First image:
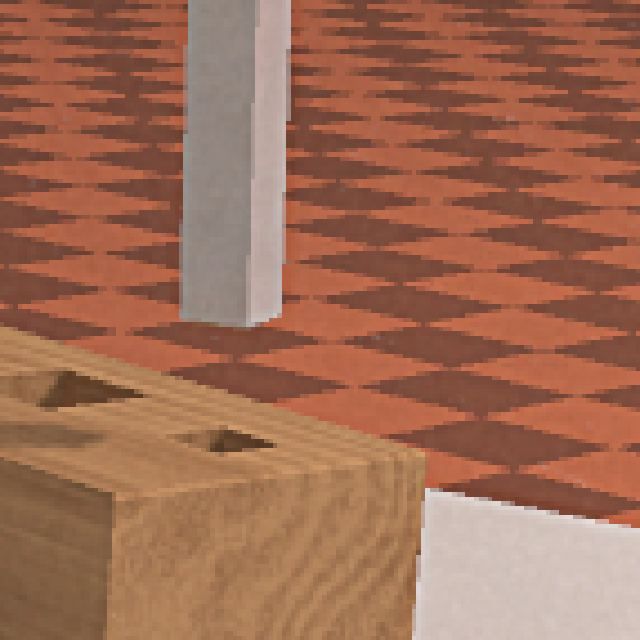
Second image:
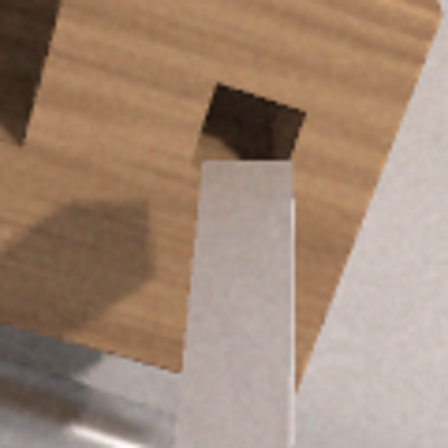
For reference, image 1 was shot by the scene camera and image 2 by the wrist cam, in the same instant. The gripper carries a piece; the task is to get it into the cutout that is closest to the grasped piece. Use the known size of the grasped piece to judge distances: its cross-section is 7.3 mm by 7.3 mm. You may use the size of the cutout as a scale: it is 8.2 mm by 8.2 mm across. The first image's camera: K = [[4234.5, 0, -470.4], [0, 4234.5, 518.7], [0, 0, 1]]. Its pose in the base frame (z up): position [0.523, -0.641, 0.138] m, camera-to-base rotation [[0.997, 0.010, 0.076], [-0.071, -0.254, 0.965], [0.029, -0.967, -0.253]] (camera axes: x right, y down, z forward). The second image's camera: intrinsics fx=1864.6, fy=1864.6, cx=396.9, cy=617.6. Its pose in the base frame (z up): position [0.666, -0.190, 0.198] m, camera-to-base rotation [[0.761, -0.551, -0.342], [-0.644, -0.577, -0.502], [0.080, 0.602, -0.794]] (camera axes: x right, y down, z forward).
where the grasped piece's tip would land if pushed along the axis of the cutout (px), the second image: (247,141)
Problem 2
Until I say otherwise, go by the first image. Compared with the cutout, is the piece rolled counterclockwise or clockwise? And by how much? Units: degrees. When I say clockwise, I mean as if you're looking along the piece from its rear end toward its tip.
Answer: counterclockwise, 21 deg
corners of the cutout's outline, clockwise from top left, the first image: (163,436), (225,427), (282,445), (219,454)
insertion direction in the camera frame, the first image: [-0.03, 0.97, 0.25]
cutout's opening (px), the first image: (222,440)
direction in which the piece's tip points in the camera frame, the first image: [0.01, 0.97, 0.24]
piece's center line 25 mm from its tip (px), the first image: (237,66)
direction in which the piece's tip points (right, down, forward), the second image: [-0.04, -0.62, 0.79]
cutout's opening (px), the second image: (247,139)
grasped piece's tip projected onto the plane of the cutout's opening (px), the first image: (222,441)
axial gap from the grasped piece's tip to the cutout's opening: 0.0122 m
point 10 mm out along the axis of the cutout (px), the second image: (249,187)
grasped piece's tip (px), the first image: (230,320)
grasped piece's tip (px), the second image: (250,199)
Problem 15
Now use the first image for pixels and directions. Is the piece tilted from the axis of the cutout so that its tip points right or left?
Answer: right
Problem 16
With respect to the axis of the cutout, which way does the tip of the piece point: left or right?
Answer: right
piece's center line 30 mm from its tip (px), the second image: (240,387)
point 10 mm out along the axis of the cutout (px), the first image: (229,341)
